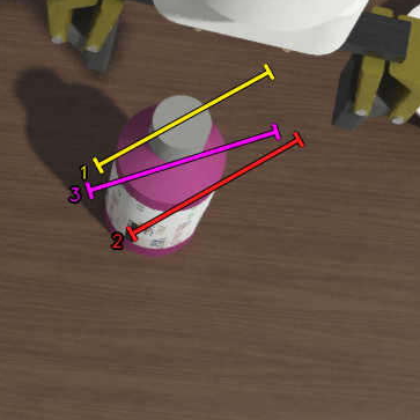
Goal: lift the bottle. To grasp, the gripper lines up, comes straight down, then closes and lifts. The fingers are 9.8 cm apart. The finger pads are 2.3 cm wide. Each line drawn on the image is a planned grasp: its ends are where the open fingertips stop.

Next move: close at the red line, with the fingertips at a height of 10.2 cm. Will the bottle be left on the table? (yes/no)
yes
